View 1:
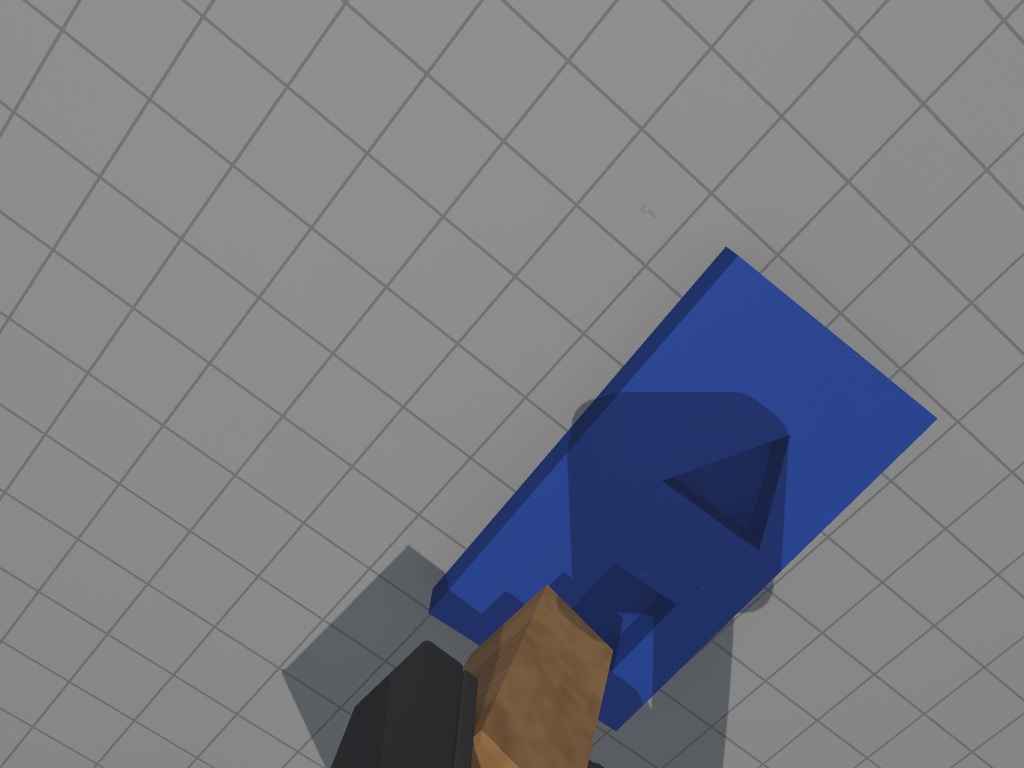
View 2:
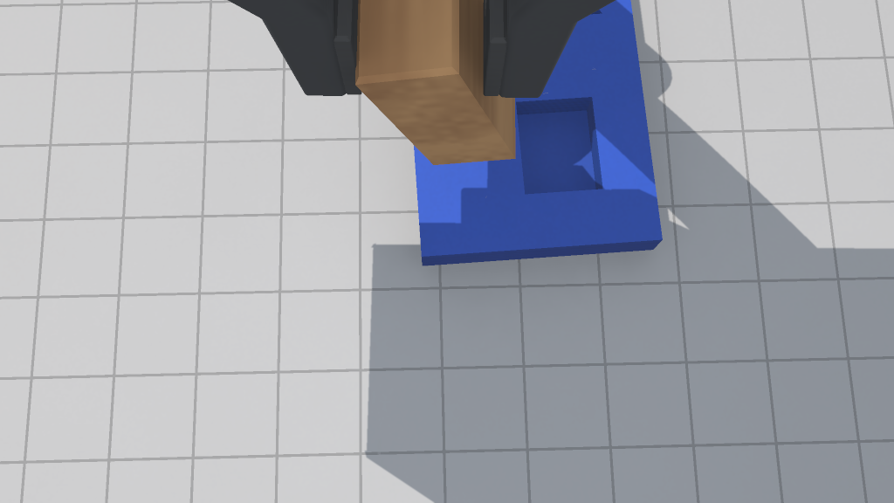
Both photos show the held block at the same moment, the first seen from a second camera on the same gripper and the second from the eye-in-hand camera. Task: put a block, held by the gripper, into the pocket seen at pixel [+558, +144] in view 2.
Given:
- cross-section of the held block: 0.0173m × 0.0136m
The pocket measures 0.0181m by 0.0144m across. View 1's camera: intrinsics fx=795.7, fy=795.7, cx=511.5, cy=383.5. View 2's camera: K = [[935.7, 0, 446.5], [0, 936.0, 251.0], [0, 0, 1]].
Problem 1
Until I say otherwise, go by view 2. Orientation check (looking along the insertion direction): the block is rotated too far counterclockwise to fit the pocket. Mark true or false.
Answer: False
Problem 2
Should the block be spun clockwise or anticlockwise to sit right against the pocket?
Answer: anticlockwise
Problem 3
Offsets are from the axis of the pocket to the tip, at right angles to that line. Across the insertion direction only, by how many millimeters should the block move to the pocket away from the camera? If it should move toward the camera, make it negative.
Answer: +5.6 mm
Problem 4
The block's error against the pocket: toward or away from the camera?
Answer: Toward
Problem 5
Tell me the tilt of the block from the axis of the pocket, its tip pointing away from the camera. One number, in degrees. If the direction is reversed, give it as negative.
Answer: 6
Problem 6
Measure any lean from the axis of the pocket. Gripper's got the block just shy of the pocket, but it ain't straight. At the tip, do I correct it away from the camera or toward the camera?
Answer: Toward
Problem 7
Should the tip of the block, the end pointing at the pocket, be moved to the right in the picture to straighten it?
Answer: No
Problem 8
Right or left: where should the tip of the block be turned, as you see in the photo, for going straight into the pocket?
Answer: left
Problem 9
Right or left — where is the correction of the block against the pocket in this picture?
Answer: Right
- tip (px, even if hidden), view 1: [541, 649]
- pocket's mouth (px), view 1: [613, 618]
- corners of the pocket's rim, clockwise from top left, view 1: [614, 562], [677, 605], [611, 670], [550, 631]
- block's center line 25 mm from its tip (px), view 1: [500, 753]
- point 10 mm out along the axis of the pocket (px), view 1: [619, 655]
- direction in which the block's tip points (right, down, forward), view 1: [0.23, -0.18, 0.95]
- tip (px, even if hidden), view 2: [475, 112]
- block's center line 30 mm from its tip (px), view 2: [421, 36]
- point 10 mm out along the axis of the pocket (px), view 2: [566, 124]
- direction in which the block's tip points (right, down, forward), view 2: [0.26, 0.20, 0.94]
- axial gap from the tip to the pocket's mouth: 20.5 mm
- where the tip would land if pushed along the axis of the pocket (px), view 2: [470, 154]
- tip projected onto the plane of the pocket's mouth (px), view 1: [538, 573]
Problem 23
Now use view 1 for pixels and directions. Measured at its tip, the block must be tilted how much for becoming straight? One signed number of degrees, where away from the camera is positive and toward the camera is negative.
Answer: -11°
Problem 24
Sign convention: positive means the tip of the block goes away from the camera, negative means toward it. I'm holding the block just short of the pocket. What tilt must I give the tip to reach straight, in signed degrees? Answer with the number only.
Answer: -11
